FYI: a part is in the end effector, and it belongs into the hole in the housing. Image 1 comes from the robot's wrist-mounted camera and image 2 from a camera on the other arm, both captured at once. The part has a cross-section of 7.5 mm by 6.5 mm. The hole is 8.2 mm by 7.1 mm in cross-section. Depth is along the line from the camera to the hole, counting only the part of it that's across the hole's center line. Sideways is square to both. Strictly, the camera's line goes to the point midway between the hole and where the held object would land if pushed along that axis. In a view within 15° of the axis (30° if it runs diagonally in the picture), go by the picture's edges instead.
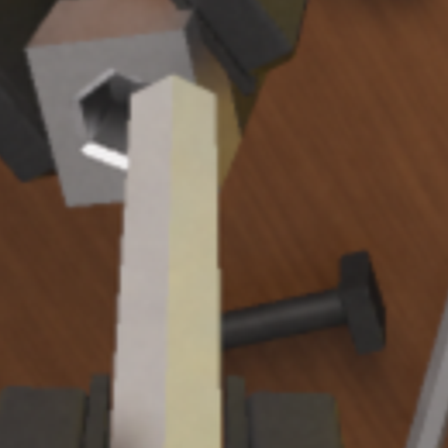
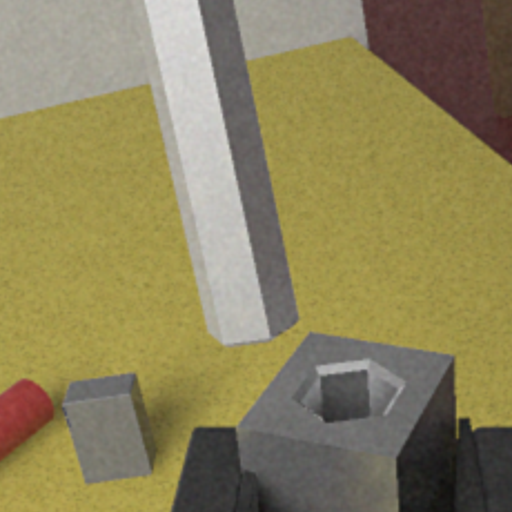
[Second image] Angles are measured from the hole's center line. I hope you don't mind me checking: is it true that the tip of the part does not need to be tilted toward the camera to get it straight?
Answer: Yes

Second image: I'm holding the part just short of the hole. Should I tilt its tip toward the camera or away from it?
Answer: Away from the camera.

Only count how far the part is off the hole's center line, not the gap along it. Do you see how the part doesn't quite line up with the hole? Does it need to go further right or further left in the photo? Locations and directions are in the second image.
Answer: It needs to go further right.

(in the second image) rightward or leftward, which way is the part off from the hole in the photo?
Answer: leftward

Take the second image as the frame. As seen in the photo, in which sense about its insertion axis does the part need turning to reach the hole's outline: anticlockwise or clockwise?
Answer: anticlockwise

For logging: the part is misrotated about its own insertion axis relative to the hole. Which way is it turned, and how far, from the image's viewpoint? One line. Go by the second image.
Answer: clockwise 12 degrees

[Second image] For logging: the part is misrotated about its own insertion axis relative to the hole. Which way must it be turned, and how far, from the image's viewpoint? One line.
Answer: counterclockwise 12 degrees

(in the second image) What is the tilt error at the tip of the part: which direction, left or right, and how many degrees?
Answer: Right, 6°

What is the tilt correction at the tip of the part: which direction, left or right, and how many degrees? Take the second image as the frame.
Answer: Left, 6°
